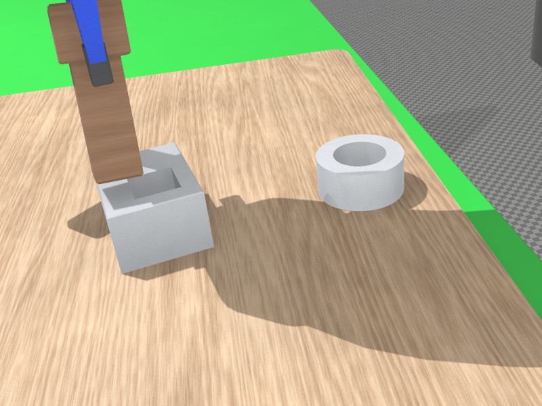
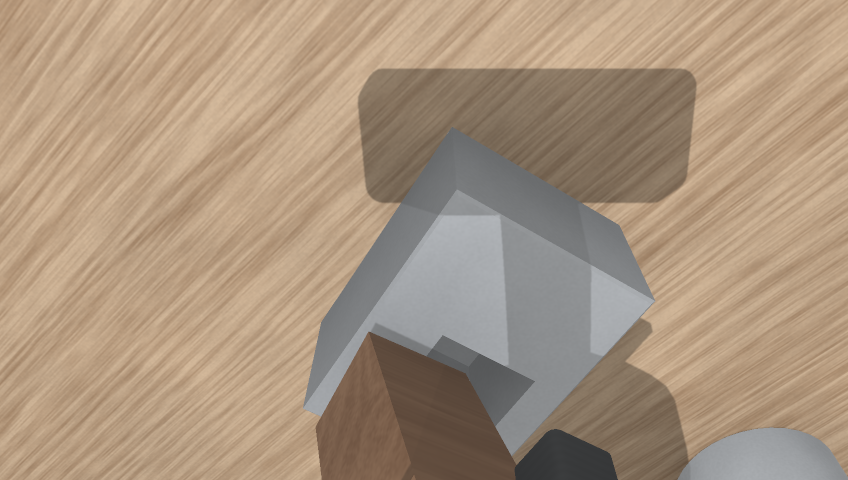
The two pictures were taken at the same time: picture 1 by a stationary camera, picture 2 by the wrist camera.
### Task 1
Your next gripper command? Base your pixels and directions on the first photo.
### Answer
Swing the gripped peg's back end 2° left and 17° closer to the camera, pivoting on its tip. Shift the gripped peg 15.4 mm right and 2.3 mm farther from the camera. Then slide it straight in.
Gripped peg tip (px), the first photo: (118, 176)
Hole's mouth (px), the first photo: (153, 182)
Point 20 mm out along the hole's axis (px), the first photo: (145, 146)
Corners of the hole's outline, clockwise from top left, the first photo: (126, 178), (171, 167), (181, 187), (134, 199)
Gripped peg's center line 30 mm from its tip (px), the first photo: (105, 113)
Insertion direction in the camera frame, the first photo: [0.10, 0.85, 0.52]
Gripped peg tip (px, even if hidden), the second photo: (390, 396)
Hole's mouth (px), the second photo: (459, 395)
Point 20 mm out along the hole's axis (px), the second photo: (463, 467)
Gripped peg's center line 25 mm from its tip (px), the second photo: (414, 470)
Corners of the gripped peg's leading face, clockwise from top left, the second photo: (370, 336), (456, 373), (409, 453), (323, 420)
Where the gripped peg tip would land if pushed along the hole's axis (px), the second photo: (392, 368)
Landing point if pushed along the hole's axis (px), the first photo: (122, 192)
